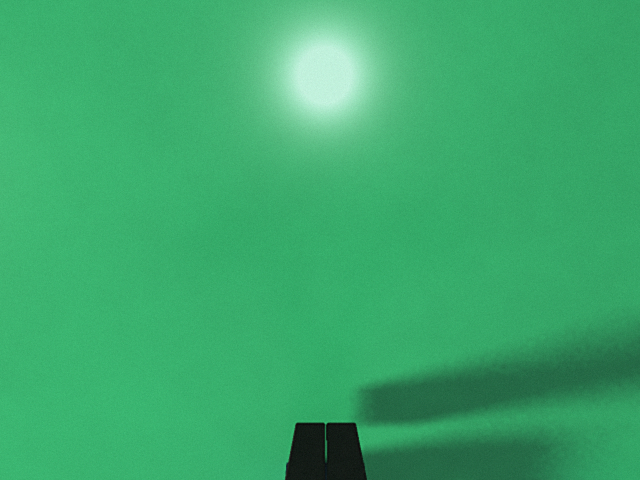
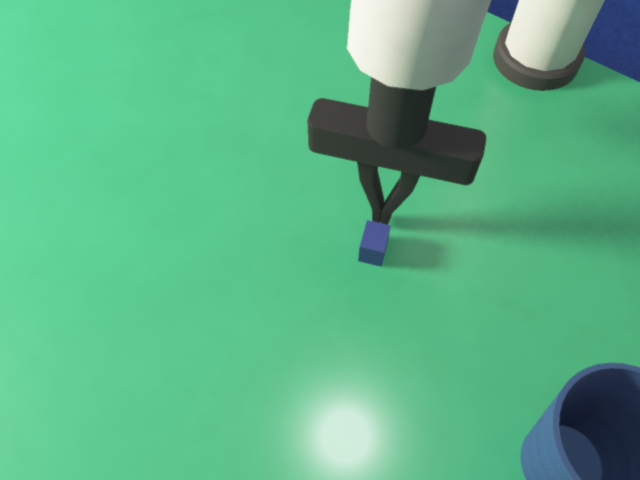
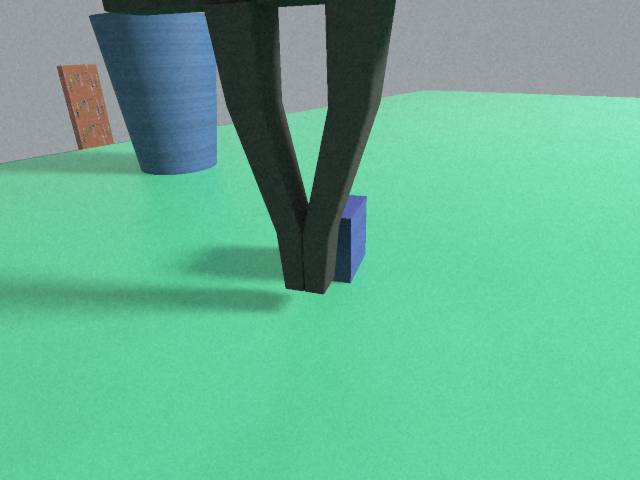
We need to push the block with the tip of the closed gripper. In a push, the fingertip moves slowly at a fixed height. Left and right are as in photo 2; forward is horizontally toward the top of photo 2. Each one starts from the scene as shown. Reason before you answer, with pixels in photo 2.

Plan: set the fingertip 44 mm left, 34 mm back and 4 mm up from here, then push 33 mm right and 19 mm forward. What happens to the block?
Center of mass: [374, 243]
Path: [332, 249] to [369, 230]
Looking along the push, its line passes 14 mm left of the center of mass.
Pushing on the left turns it clockwise.
Answer: It slides, and turns clockwise by about 30° (seen from above).

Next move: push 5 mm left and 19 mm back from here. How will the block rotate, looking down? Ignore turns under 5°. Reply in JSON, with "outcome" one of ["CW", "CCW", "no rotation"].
Center of mass: [374, 243]
Path: [381, 218] to [376, 236]
The line of the push goes through the center of mass.
That leaves almost no lever to turn it.
Answer: {"outcome": "no rotation"}
